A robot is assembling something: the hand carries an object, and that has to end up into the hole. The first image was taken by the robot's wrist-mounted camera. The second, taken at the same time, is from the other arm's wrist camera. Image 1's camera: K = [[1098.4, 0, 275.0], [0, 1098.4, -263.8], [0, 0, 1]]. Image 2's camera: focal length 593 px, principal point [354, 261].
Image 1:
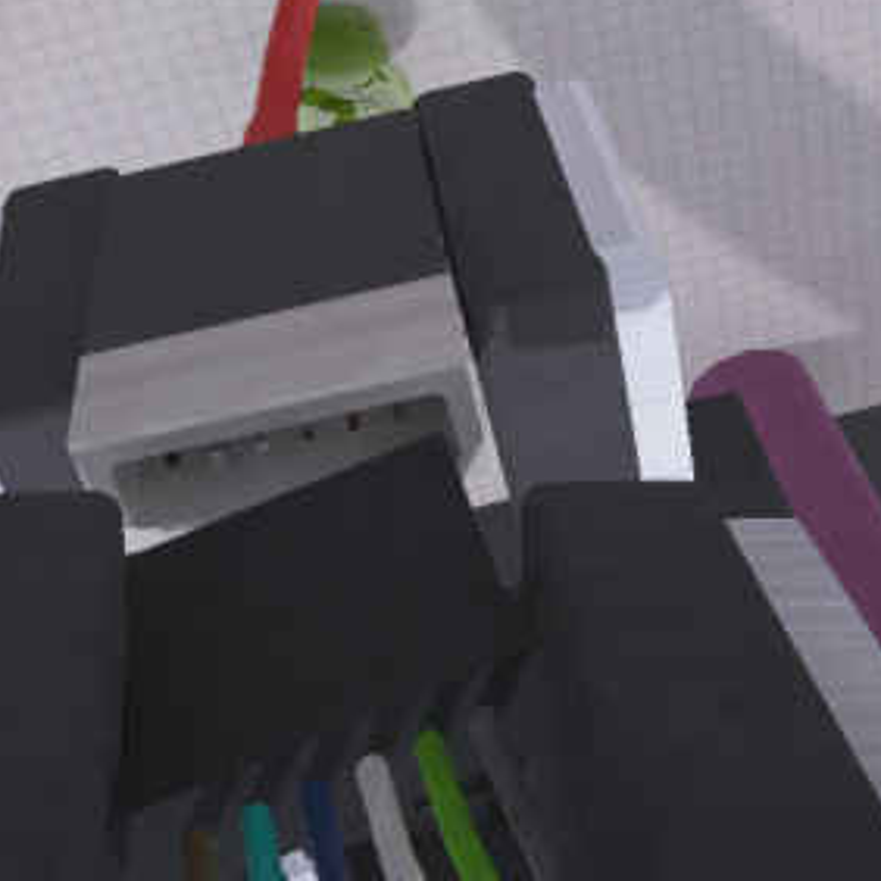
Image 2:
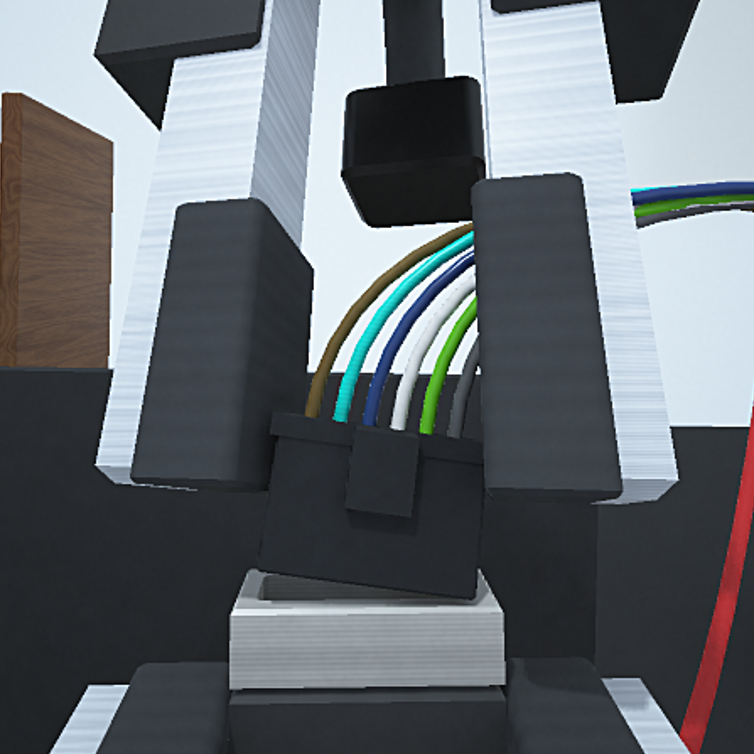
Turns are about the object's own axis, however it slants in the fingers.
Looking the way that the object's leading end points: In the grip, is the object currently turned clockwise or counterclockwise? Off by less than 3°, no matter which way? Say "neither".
Counterclockwise
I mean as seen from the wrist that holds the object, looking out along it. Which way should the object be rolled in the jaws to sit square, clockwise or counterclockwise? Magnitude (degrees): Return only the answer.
17° clockwise
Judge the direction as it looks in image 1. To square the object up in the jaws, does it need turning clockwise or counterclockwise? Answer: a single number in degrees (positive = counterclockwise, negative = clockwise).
-17
